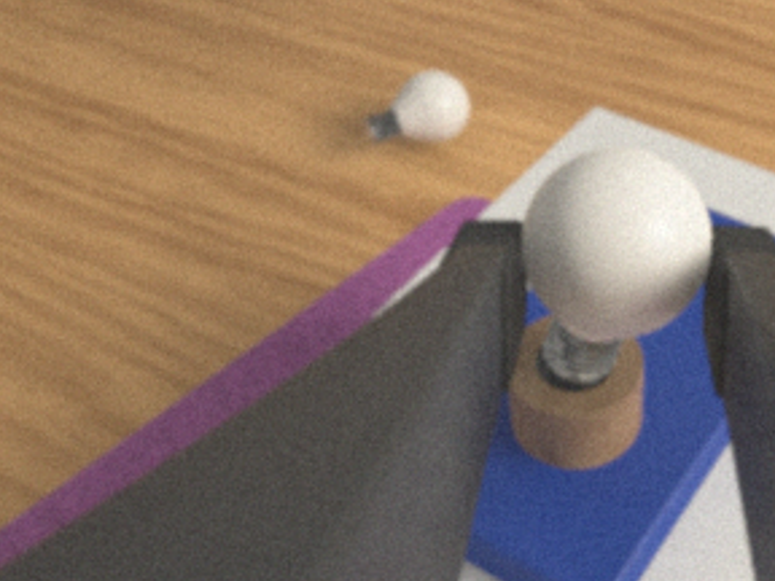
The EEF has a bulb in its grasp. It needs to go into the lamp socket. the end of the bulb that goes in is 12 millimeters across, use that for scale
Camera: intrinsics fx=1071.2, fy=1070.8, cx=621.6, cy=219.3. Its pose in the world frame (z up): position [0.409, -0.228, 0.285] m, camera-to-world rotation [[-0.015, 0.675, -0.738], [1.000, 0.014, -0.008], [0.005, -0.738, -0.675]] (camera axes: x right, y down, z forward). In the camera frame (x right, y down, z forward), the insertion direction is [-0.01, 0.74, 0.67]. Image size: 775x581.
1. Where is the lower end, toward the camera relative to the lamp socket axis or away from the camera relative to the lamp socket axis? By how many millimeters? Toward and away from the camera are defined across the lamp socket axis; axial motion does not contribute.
toward, 1 mm
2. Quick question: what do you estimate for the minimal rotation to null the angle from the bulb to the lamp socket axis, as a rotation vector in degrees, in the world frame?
[13, -4, 0]
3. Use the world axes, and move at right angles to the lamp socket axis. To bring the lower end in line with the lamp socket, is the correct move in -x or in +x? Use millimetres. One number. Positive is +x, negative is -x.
-1
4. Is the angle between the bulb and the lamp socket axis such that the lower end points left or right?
left
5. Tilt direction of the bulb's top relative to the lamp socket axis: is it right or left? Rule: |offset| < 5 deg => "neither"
right
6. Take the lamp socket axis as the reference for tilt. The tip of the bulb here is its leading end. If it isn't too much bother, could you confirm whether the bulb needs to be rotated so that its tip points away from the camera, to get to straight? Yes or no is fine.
No
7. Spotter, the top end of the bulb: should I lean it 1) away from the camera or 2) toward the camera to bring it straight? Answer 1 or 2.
1
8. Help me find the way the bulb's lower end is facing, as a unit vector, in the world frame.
[-0.07, -0.22, -0.97]
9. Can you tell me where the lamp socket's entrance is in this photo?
(574,361)
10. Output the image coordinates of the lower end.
(579,354)
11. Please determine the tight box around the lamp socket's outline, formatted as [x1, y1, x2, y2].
[535, 331, 614, 392]
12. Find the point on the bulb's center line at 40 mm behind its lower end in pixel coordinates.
(635,184)
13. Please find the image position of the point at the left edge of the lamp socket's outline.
(535,362)
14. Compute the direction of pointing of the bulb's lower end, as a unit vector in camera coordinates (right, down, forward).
[-0.22, 0.67, 0.71]
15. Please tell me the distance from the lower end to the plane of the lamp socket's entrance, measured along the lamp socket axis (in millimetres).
2 mm
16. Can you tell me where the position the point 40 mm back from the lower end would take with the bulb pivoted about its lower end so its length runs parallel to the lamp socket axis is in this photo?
(572,165)
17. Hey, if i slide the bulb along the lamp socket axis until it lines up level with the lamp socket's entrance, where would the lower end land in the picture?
(579,363)
